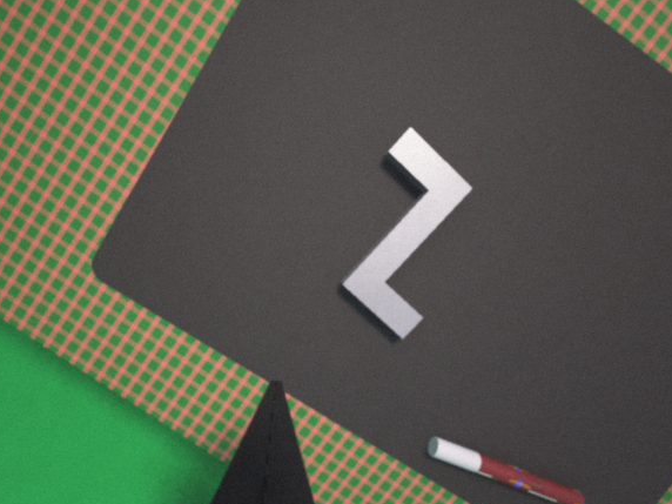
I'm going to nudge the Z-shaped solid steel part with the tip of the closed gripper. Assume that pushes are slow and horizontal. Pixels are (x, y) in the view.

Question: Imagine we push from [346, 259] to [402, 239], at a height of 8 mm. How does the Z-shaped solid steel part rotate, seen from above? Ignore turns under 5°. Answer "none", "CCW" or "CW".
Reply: CCW
